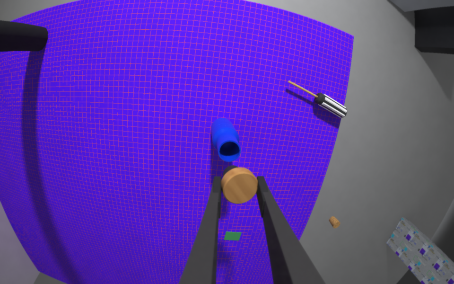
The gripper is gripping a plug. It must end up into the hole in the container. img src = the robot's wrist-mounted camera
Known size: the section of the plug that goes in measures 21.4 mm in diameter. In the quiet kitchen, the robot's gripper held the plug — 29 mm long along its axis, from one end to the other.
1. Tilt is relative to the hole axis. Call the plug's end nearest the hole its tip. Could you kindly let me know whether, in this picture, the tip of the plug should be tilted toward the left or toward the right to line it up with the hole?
The tip should be tilted toward the right.

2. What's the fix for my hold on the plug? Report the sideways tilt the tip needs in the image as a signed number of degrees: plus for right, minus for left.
8°

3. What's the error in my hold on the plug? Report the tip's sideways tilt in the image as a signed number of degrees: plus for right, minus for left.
-8°

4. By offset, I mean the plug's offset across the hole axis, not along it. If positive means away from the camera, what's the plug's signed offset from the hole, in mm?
+7.3 mm

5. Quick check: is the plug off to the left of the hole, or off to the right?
It's off to the left.

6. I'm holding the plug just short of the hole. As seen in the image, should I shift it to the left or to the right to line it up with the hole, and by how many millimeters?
To the right, 4.5 mm
